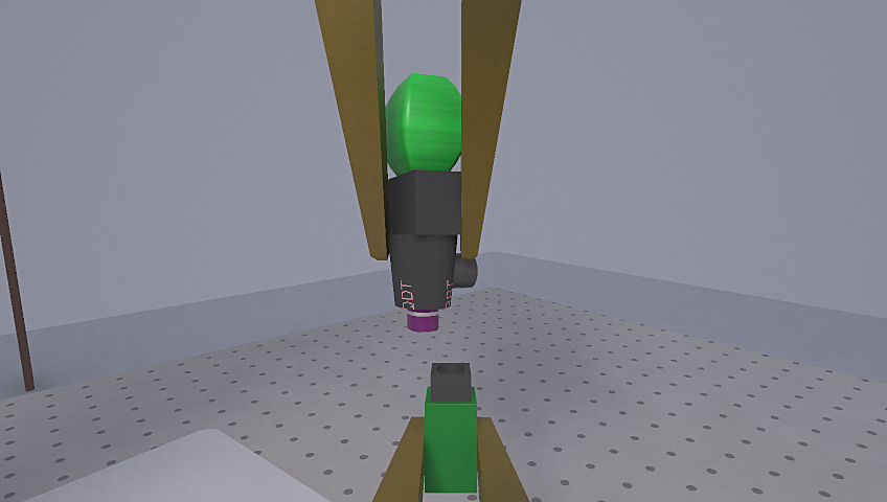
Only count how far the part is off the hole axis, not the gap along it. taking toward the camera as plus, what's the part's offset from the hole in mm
+5.6 mm

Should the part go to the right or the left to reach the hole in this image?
The right

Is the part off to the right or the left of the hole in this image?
The left

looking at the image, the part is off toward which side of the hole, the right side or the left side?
the left side
